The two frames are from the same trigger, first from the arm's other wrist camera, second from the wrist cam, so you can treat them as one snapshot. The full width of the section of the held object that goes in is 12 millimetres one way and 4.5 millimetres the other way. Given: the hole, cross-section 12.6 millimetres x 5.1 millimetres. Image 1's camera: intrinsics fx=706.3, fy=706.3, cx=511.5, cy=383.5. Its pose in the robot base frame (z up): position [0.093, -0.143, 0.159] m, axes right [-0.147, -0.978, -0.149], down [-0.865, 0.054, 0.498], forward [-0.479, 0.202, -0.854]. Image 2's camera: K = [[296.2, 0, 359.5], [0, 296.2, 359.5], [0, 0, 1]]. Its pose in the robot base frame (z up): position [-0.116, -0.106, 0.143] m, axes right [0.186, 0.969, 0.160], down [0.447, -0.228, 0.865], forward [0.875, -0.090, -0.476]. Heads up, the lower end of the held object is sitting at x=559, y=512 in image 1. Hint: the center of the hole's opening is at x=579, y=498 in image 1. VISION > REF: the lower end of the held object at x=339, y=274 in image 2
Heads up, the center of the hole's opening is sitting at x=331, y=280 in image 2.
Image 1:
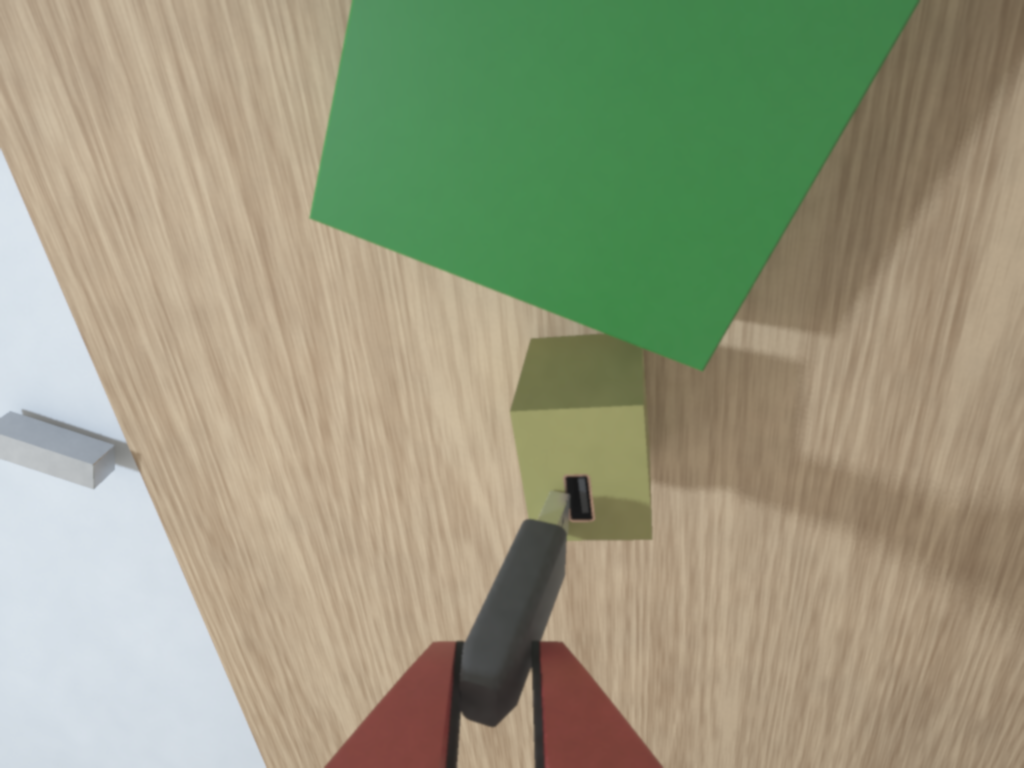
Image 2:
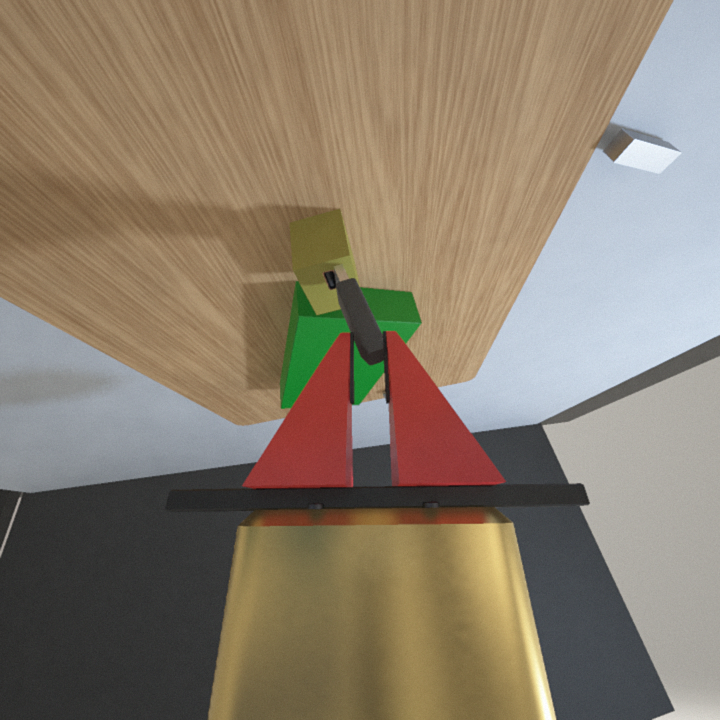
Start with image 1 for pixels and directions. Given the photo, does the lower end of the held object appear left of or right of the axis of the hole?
left
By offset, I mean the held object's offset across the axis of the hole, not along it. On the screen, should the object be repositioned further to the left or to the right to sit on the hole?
It should be repositioned further to the right.
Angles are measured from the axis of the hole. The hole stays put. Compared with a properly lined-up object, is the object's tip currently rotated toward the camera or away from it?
The tip is rotated 2° toward the camera.
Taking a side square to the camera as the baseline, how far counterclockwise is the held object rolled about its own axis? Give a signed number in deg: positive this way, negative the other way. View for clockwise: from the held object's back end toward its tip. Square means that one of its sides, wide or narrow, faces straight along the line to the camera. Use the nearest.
15
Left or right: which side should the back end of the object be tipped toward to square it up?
Right
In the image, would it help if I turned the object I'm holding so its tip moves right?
No
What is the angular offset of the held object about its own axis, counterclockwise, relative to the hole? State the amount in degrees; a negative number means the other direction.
-8
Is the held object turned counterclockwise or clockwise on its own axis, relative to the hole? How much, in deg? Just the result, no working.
8° clockwise
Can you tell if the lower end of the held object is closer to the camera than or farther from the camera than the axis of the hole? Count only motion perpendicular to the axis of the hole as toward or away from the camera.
farther
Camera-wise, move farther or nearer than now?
Nearer
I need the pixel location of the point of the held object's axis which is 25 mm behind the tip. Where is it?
x=525, y=593
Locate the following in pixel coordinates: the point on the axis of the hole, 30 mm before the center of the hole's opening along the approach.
x=568, y=600
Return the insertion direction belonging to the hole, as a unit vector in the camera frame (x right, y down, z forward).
[0.15, -0.50, 0.85]
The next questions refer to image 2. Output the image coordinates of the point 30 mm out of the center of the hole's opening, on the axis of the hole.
x=339, y=329
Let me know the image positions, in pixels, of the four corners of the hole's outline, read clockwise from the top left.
x=323, y=272, x=333, y=270, x=339, y=287, x=330, y=289
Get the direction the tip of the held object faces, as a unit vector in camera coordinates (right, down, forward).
[-0.33, -0.81, 0.48]
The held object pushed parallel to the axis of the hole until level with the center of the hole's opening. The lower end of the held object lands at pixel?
x=339, y=273
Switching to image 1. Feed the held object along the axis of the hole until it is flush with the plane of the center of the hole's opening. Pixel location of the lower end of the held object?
x=559, y=510
